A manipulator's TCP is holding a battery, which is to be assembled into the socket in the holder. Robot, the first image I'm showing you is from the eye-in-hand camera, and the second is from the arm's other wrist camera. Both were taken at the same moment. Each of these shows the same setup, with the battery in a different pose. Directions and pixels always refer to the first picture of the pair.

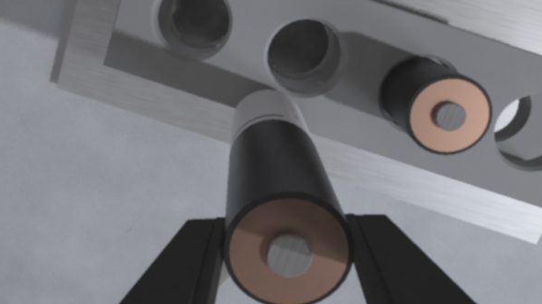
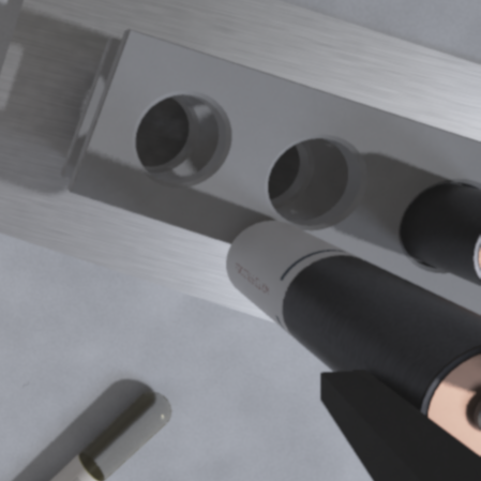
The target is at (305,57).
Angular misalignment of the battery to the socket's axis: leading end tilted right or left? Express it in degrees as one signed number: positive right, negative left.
-2
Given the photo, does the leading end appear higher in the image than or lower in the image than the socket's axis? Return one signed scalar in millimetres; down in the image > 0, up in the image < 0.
19.4
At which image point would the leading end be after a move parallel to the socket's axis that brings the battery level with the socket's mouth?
(266,120)
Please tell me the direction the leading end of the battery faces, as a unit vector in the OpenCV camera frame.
[0.05, -0.22, 0.97]

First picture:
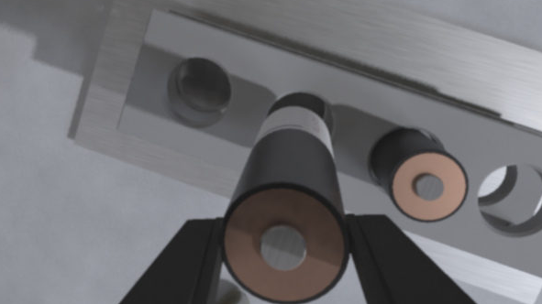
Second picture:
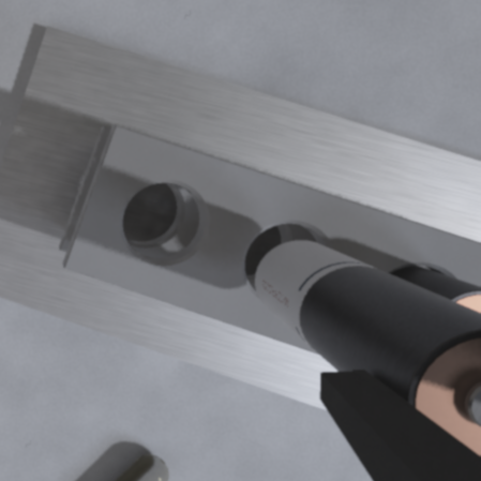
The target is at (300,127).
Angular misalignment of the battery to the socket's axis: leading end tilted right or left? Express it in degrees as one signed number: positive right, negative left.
4
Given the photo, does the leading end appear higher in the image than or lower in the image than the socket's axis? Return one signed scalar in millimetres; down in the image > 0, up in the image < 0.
1.6
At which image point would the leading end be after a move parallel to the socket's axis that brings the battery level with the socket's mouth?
(292,131)
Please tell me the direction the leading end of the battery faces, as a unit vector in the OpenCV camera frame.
[0.18, -0.13, 0.97]

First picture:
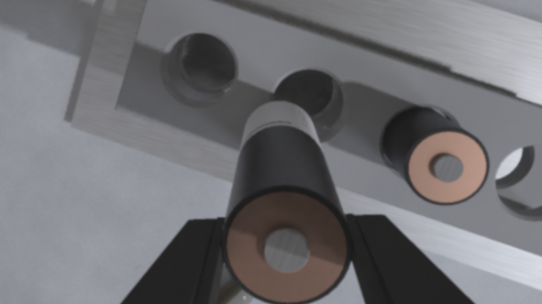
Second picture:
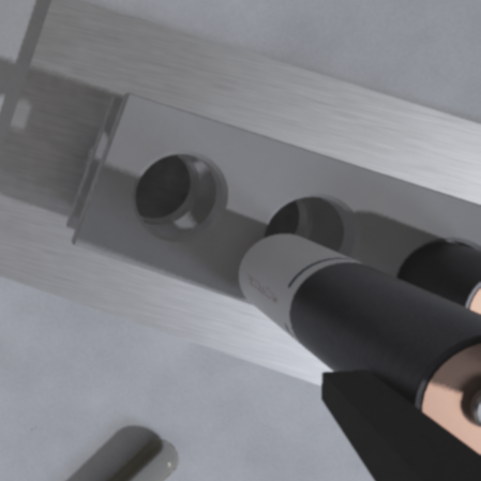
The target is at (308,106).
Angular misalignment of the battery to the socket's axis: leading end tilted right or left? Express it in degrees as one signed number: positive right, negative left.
0
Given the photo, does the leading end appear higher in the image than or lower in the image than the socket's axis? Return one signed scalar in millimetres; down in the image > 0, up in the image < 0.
8.0
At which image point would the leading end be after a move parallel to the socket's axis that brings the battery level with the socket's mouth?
(279,130)
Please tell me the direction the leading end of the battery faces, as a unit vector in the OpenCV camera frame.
[0.11, -0.16, 0.98]

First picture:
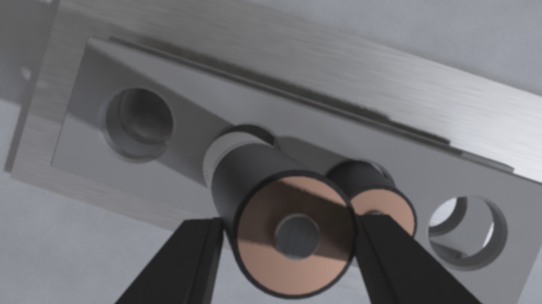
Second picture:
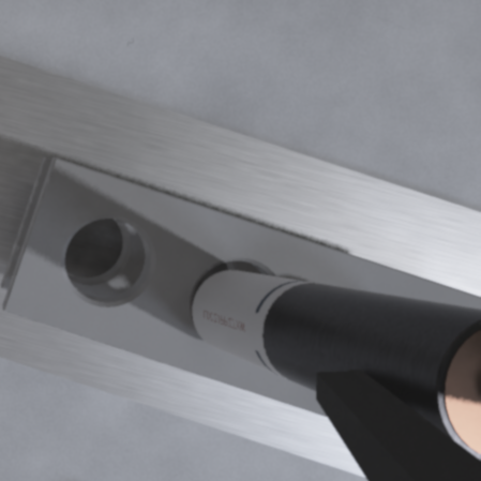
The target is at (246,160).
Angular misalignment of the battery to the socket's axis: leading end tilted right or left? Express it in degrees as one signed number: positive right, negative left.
-7
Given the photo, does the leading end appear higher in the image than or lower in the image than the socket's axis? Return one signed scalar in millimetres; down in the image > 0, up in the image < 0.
1.2
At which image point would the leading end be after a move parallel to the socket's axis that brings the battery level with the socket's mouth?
(237,164)
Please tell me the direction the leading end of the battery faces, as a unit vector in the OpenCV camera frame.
[-0.09, 0.00, 1.00]

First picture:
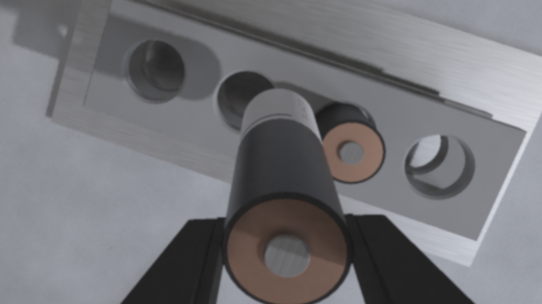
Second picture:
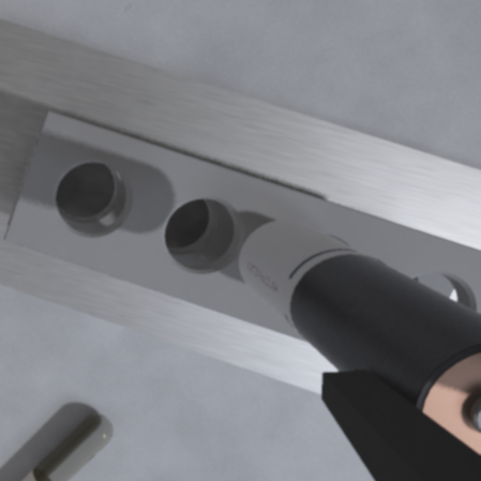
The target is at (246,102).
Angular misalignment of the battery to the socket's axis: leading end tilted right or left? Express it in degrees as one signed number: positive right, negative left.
0
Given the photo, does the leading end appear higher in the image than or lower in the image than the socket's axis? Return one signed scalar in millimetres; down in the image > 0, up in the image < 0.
0.1
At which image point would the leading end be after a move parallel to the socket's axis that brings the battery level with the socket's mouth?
(277,103)
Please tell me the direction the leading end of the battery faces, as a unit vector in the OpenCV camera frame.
[0.11, -0.23, 0.97]

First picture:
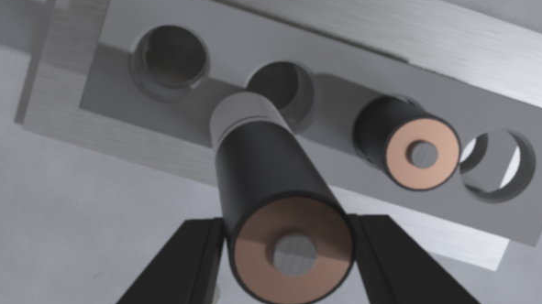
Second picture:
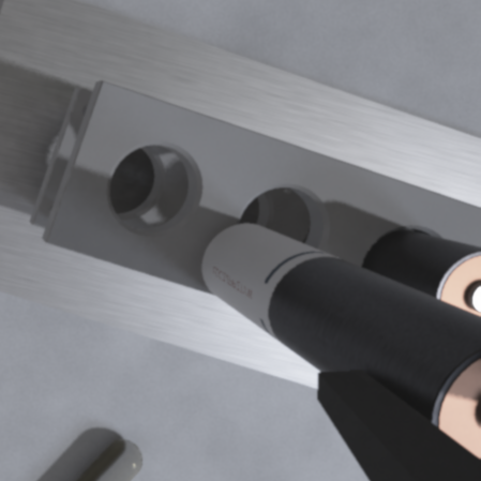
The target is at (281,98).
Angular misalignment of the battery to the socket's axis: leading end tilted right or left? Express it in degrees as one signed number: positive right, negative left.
-2
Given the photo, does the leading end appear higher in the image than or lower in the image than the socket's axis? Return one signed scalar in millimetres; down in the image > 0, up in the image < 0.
7.8
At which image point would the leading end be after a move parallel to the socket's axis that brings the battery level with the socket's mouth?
(244,124)
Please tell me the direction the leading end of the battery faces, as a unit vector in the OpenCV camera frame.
[-0.05, -0.21, 0.98]
